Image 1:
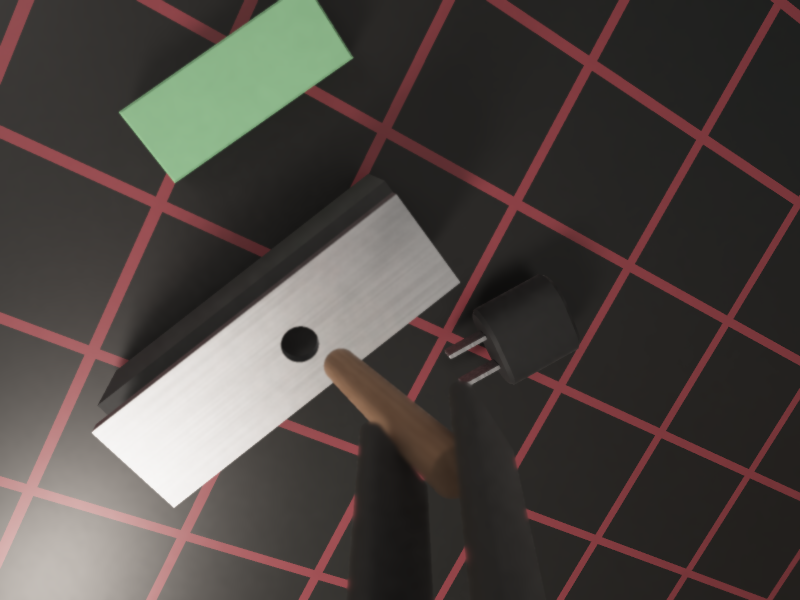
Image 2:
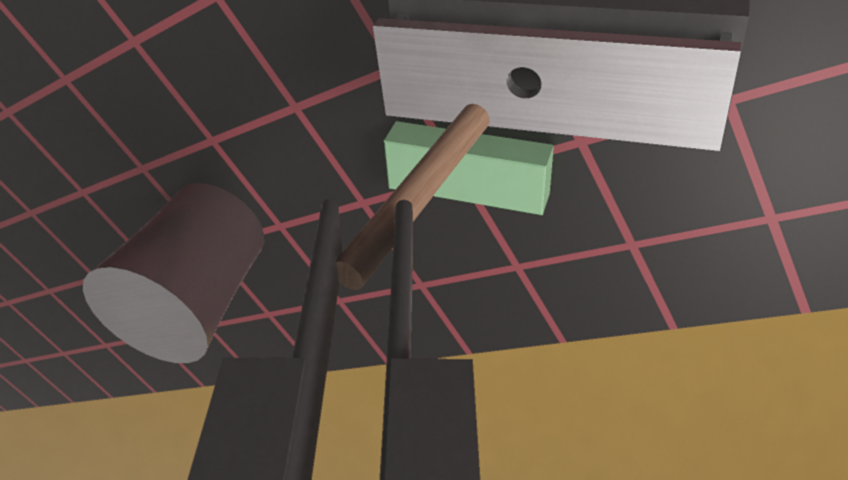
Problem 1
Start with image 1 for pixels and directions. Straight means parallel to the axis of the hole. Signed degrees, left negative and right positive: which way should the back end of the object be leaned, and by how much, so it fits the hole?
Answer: -9°

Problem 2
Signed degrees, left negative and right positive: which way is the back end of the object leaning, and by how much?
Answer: +9°

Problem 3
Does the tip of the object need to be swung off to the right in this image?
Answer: Yes.

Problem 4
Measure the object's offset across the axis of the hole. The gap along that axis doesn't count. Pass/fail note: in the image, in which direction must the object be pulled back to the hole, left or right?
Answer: Left

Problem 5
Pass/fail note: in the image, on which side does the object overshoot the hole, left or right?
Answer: Right

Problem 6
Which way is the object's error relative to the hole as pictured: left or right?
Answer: Right

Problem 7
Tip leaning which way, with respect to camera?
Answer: Away from the camera.
